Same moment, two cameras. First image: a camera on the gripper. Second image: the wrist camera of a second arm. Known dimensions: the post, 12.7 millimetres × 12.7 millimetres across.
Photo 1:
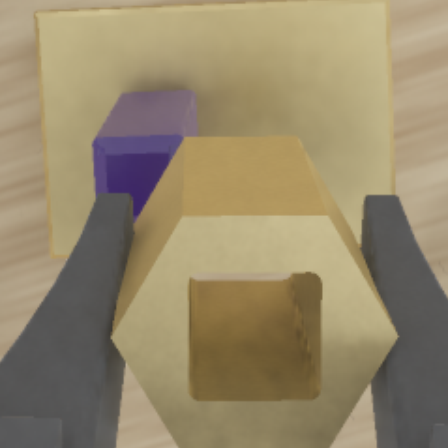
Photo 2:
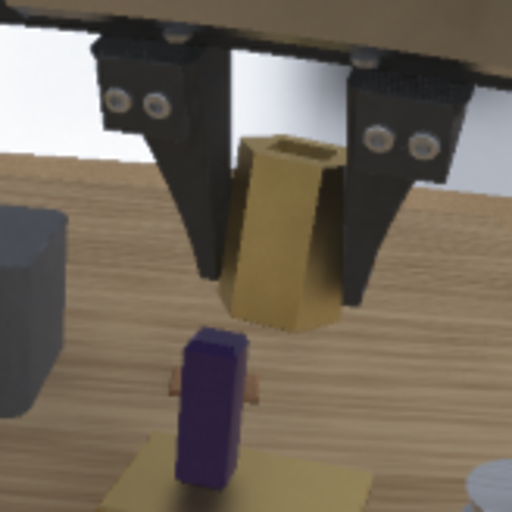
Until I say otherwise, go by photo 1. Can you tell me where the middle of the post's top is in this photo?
(139, 184)

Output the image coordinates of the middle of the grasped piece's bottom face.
(240, 230)

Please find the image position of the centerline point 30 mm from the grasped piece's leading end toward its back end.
(252, 316)

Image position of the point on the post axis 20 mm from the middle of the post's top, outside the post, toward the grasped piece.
(123, 228)

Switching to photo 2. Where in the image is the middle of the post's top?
(217, 336)

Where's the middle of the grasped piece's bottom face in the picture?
(277, 307)

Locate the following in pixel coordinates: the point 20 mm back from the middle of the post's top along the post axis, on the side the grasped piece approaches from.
(224, 252)

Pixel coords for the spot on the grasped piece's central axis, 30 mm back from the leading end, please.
(299, 175)

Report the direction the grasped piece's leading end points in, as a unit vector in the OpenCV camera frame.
[-0.17, 0.92, 0.36]

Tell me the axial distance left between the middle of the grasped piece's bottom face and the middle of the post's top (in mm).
10.7 mm

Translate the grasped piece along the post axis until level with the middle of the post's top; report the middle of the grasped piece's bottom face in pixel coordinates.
(272, 352)

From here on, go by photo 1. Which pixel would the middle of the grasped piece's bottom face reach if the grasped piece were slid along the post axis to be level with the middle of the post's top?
(241, 206)

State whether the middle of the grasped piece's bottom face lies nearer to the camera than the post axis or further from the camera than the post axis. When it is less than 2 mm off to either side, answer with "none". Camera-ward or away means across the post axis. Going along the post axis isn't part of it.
none

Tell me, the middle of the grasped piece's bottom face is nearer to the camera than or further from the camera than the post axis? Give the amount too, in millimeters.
further, 0.3 mm

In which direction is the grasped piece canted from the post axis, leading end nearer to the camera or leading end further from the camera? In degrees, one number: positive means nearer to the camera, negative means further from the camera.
-1

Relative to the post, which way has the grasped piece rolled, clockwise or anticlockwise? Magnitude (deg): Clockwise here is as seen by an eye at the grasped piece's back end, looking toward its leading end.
clockwise, 3 deg

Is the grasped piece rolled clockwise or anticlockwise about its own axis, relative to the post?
clockwise

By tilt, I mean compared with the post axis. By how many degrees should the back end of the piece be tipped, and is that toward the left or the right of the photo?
3°, toward the left.

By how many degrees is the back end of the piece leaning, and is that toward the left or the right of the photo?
3°, toward the right.
